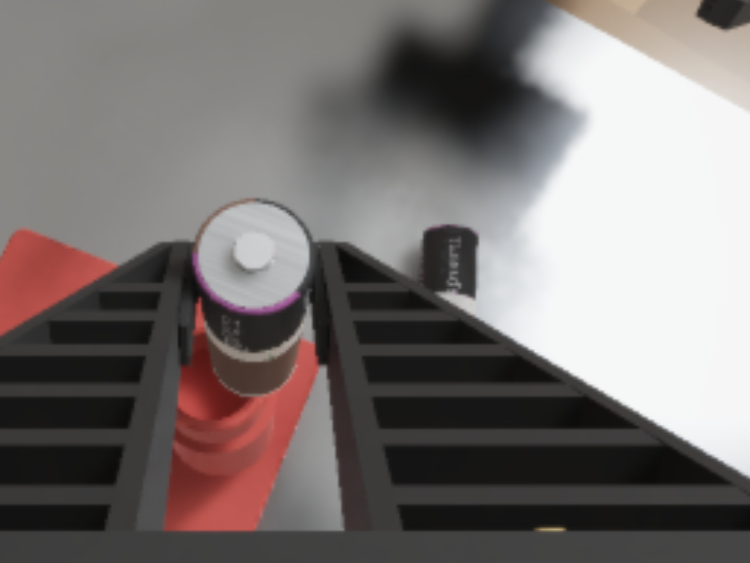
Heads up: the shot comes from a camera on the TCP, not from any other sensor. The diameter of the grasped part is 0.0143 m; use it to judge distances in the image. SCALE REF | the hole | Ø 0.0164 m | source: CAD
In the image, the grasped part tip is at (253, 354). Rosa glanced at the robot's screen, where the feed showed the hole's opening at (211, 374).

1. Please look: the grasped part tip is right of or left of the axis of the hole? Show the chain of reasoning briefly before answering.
Lower end at (253, 354), hole at (211, 374)
Gap along the axis ≈ 14.6 mm
Pushed straight in, it lands at (253, 373)
Its miss has a component of 42.5 px right
Scale that way ≈ 5.53 px/mm
Offset = 42.5 / 5.53 = 7.7 mm
=> Right
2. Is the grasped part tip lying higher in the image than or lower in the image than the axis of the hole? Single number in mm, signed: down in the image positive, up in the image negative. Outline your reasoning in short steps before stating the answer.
Lower end at (253, 354), hole at (211, 374)
Gap along the axis ≈ 14.6 mm
Pushed straight in, it lands at (253, 373)
Its miss has a component of 0.9 px up in the image
Scale that way ≈ 5.44 px/mm
Offset = 0.9 / 5.44 = 0.2 mm
=> -0.2
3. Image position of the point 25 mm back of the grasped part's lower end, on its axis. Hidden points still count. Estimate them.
(253, 313)
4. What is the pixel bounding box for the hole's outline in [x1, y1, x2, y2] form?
[165, 330, 256, 419]
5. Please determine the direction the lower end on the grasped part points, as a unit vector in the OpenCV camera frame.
[0.00, 0.33, 0.95]
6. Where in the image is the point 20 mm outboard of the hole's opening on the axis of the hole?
(205, 347)
